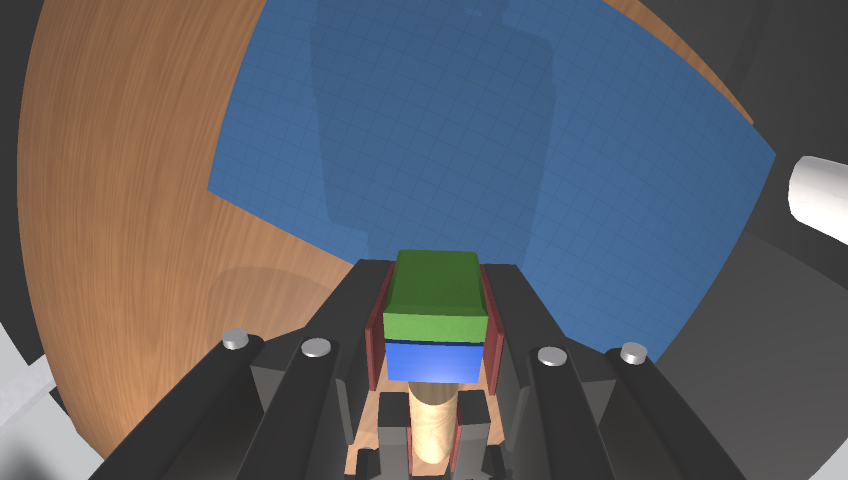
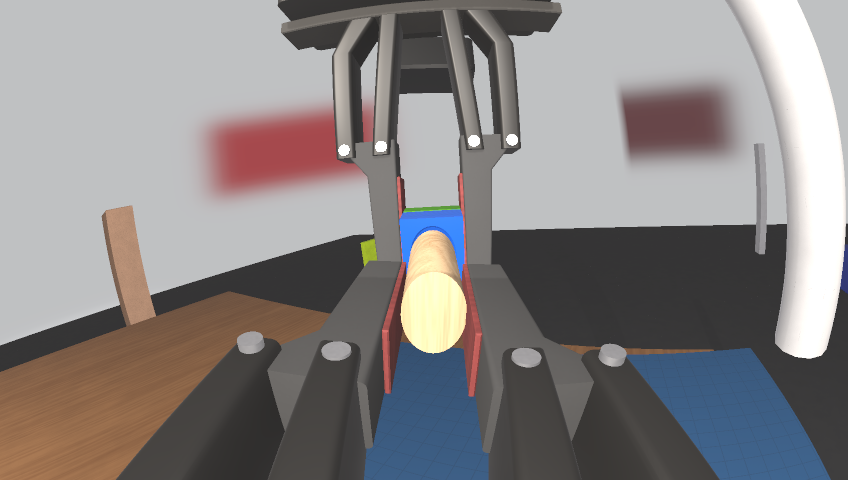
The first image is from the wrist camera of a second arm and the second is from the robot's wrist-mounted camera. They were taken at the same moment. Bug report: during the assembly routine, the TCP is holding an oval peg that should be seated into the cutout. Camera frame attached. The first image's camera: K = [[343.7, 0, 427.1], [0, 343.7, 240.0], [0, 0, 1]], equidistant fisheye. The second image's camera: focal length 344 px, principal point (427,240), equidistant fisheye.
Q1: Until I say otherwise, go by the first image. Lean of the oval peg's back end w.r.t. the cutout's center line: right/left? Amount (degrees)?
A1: Right, 1.4 deg
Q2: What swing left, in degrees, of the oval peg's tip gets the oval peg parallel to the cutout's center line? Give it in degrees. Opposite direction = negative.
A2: -1.4
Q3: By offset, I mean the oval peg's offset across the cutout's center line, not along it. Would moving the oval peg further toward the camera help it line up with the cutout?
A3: No
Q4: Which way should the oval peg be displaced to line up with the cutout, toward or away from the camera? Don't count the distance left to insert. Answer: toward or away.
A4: away
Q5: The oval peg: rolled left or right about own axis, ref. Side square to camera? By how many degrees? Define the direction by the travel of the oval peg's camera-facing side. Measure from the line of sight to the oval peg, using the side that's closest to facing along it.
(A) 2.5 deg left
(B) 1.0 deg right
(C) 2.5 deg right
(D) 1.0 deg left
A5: C
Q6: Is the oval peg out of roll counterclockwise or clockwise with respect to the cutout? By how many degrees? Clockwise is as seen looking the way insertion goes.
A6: Clockwise, 4.1 deg
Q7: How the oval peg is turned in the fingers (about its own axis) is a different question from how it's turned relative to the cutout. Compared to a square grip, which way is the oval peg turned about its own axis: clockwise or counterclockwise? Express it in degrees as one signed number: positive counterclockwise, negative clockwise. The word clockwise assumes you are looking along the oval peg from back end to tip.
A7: 0.9
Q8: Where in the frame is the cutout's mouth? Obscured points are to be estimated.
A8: (434,344)
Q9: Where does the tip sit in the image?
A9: (433,377)
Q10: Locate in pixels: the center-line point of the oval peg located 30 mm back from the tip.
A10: (433,429)
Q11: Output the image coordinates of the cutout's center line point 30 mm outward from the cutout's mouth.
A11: (431,405)
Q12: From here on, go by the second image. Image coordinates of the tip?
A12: (432,261)
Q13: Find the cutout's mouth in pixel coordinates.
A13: (433,256)
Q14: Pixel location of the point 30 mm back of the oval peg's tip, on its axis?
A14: (433,301)
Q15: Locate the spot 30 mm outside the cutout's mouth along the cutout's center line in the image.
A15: (431,289)
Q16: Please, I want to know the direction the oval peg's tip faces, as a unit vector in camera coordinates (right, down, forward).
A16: [0.01, -0.28, 0.96]
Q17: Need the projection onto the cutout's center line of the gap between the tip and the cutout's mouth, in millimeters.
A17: 12 mm
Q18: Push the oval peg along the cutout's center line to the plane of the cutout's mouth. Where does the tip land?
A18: (433,250)
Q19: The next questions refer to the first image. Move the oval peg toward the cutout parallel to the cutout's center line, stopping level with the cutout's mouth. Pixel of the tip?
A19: (434,349)
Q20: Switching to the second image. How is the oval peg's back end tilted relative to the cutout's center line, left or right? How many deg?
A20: Right, 1.4 deg
